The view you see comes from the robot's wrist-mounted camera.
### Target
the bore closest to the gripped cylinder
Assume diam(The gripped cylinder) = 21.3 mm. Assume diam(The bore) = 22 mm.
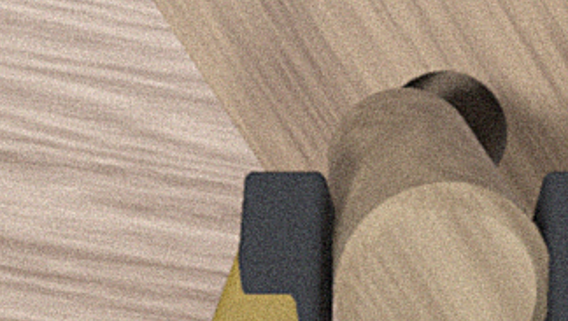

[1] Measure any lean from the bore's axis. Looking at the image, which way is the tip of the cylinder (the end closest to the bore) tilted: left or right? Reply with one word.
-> left
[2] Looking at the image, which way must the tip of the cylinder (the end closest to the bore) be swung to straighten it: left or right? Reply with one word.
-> right
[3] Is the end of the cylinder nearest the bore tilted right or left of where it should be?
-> left
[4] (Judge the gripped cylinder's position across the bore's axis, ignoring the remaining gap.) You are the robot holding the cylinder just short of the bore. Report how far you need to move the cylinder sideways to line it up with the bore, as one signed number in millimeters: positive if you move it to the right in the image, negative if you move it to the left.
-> +7 mm
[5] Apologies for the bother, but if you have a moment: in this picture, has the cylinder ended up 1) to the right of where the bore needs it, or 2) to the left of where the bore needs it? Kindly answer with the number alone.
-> 2
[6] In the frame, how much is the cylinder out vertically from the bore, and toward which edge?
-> 3 mm, toward the top edge
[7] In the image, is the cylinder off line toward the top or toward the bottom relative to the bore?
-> Toward the top
